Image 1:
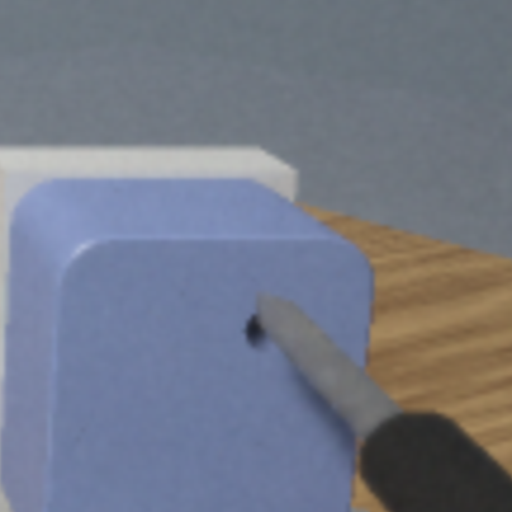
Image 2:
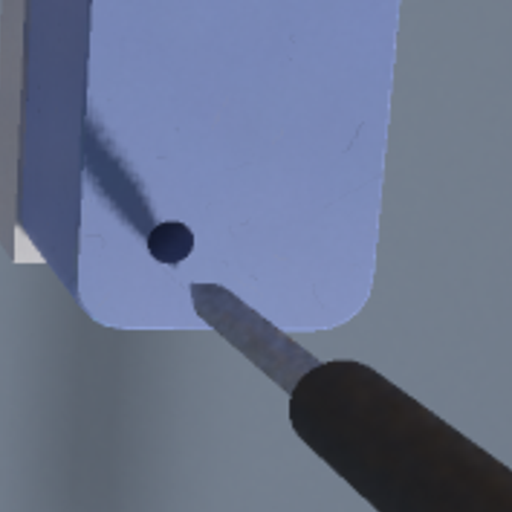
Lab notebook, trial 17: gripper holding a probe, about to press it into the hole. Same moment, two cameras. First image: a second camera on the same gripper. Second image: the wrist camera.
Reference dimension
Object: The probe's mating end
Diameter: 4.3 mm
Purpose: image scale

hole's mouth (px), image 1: [269, 330]
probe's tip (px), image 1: [258, 294]
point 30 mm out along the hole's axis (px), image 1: [394, 446]
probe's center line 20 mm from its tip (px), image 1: [333, 373]
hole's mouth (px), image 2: [170, 242]
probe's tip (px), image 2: [192, 285]
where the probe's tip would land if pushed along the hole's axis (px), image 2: [187, 280]
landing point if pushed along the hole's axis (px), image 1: [253, 290]

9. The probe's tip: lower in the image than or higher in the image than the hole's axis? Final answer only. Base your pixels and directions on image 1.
higher

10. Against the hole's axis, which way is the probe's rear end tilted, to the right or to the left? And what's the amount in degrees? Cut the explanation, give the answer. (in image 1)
0°

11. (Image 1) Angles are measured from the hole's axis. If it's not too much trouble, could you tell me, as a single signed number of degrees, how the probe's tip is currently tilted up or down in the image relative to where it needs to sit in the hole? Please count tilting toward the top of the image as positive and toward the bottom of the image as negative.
+3°

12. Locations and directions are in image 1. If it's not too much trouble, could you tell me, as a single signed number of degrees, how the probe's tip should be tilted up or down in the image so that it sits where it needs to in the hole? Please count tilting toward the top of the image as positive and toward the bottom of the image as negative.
-3°

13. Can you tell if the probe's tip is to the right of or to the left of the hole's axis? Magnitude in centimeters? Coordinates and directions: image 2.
0.2 cm right
